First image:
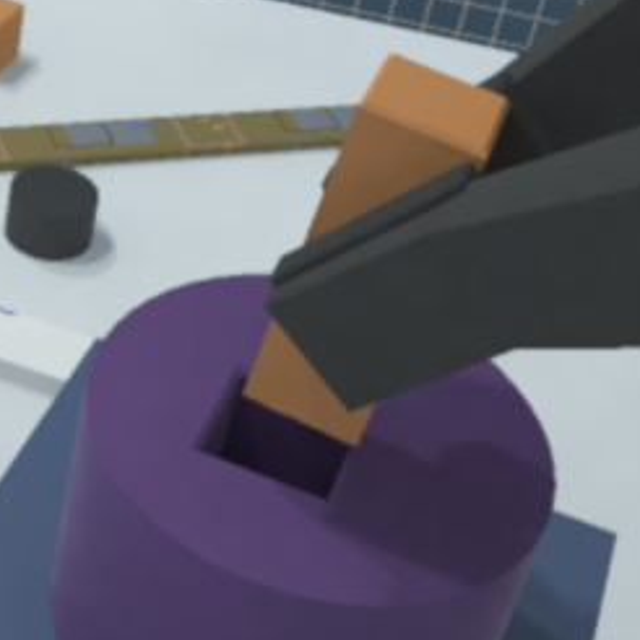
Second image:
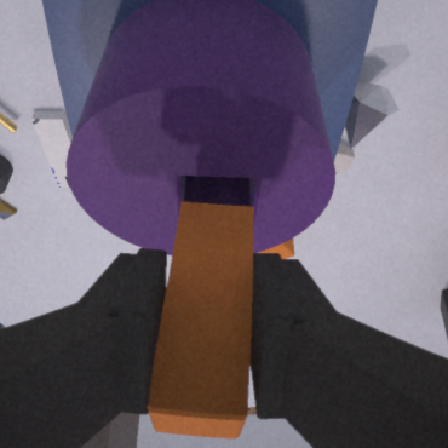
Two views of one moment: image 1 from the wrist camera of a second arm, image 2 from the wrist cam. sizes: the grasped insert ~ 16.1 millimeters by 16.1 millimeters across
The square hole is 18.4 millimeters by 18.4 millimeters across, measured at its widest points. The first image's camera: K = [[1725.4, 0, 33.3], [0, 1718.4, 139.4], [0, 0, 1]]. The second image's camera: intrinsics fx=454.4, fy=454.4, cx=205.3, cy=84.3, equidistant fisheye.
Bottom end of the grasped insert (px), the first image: [313, 390]
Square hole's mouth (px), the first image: [283, 430]
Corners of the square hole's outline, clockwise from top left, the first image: [241, 369], [363, 415], [328, 496], [199, 446]
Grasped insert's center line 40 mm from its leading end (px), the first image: [414, 154]
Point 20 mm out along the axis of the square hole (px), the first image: [312, 321]
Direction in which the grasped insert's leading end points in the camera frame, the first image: [-0.22, 0.81, 0.54]
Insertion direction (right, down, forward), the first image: [-0.12, 0.82, 0.55]
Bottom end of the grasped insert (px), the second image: [216, 224]
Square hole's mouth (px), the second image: [217, 202]
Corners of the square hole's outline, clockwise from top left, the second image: [180, 177], [257, 180], [250, 223], [181, 221]
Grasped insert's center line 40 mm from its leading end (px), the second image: [200, 386]
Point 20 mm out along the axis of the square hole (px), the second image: [215, 272]
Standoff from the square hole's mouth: 8.6 mm
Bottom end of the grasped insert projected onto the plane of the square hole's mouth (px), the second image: [217, 196]
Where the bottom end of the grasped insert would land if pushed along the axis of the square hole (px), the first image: [300, 436]
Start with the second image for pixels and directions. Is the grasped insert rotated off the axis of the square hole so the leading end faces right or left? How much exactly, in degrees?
Right, 2.9 degrees
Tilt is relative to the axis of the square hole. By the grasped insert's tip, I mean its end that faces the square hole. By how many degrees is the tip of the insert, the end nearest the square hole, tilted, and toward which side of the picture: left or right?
2.9° to the right
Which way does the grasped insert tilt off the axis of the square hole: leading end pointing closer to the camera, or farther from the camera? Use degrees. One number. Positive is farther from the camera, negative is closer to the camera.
5.7
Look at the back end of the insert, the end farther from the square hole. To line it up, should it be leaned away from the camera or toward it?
Away
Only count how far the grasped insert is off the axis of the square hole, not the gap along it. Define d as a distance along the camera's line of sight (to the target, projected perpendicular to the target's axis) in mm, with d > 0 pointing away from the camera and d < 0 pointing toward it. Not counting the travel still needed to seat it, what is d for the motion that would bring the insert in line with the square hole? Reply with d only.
2.5
